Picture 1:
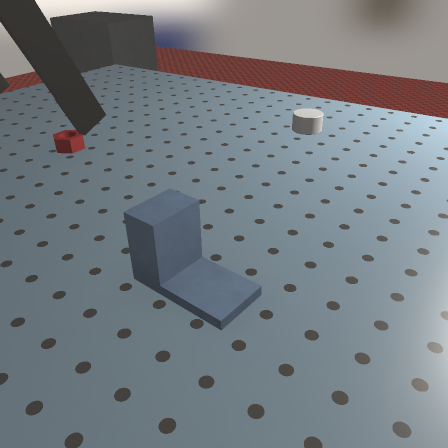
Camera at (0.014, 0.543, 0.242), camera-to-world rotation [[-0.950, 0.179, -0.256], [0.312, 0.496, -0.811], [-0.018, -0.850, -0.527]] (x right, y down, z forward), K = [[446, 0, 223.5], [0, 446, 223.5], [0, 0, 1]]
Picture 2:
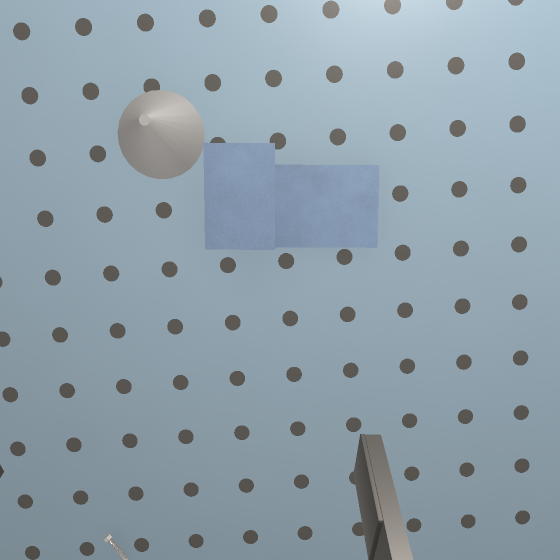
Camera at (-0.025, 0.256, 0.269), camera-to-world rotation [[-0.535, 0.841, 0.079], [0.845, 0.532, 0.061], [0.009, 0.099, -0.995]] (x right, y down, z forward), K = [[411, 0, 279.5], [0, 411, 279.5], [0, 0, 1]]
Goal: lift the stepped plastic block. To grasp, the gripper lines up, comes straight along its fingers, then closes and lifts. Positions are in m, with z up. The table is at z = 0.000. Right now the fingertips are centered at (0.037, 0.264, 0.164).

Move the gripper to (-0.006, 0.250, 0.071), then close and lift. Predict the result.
The fingers miss it, and close on air.
